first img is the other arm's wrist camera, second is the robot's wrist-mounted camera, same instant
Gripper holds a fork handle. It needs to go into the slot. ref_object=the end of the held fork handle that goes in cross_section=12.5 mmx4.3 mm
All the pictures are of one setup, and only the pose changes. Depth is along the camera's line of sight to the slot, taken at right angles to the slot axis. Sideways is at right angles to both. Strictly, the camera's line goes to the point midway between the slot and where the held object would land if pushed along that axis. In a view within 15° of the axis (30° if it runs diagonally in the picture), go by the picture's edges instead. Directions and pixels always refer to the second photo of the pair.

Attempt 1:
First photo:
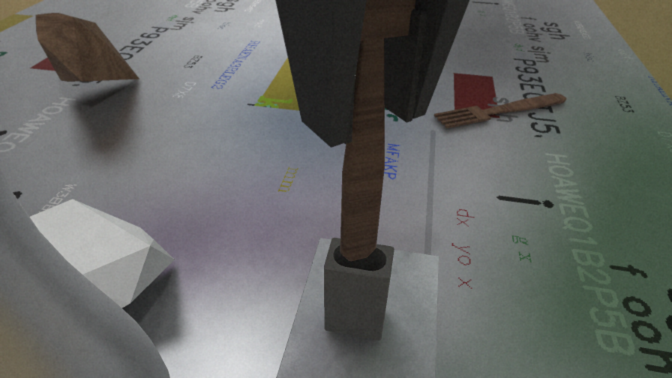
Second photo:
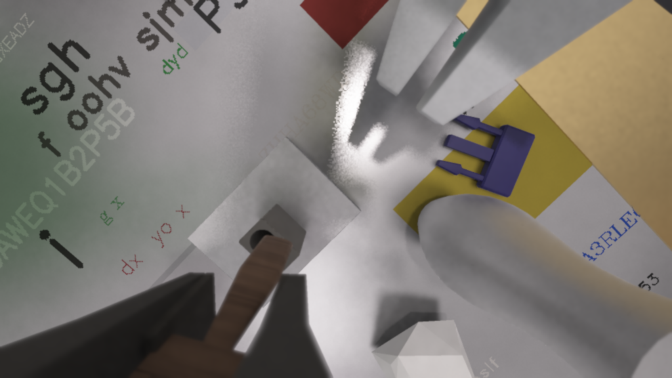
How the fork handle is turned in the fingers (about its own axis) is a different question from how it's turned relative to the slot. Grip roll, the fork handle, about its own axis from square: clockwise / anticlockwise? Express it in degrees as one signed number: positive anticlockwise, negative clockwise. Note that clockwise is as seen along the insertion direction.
-15
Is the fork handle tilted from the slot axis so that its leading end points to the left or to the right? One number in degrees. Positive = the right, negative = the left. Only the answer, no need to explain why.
0
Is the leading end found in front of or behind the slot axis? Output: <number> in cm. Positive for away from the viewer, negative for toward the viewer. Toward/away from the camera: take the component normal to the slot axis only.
-0.88
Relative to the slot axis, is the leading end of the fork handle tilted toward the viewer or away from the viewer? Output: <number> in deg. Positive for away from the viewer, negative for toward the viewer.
0
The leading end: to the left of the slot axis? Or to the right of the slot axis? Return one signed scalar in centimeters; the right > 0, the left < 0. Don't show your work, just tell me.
0.19
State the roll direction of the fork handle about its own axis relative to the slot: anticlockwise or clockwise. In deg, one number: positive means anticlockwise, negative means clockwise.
29
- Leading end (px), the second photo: (279, 240)
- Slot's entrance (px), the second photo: (269, 248)
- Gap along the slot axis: 1.03 cm

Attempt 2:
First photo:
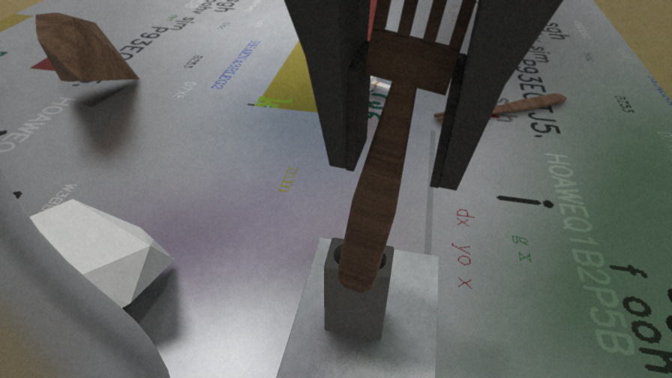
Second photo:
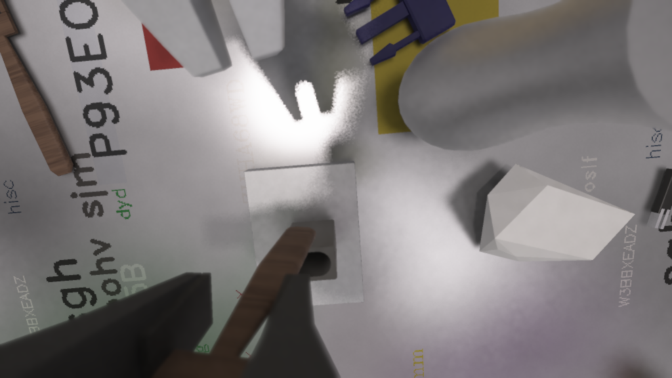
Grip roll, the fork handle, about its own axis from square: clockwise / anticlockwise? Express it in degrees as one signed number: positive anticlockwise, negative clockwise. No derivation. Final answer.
-2
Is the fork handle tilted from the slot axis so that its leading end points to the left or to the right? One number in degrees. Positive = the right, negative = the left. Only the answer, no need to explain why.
6
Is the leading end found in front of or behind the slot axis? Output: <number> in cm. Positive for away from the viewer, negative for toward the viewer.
-1.66
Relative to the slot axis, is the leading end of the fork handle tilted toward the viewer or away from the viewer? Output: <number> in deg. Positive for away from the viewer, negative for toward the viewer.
-2
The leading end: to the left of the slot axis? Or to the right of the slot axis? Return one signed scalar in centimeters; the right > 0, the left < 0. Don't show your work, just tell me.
-0.56
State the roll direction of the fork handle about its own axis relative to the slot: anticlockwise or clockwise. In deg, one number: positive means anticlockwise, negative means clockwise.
-7
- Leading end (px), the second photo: (302, 229)
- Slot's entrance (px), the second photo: (308, 264)
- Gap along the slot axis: 0.45 cm

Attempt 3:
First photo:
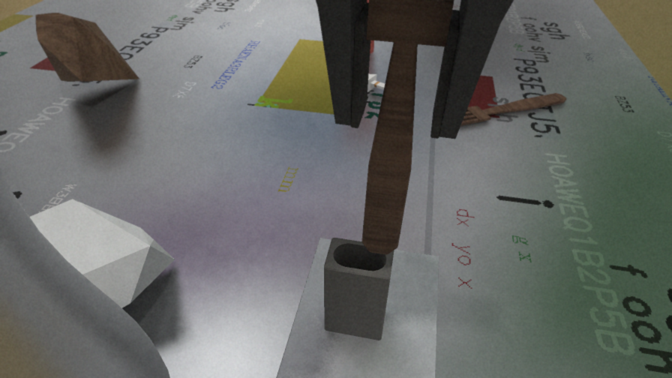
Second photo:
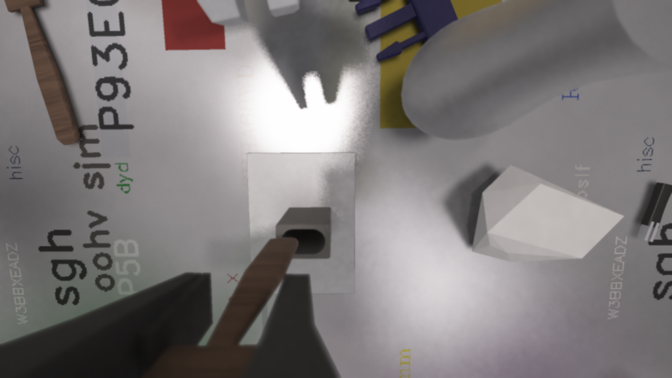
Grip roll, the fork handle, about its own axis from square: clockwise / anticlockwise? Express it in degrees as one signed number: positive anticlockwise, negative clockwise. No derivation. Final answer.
3
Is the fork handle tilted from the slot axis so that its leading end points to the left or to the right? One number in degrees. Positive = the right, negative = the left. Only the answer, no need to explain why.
1
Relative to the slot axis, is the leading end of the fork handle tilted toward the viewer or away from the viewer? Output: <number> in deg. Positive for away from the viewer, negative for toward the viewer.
1
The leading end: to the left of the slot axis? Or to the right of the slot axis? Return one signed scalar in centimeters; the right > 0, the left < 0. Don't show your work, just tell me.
-0.74
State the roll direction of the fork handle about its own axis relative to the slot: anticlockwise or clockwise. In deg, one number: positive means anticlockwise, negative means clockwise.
2
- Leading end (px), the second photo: (284, 240)
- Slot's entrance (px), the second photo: (303, 241)
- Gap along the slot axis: 0.81 cm
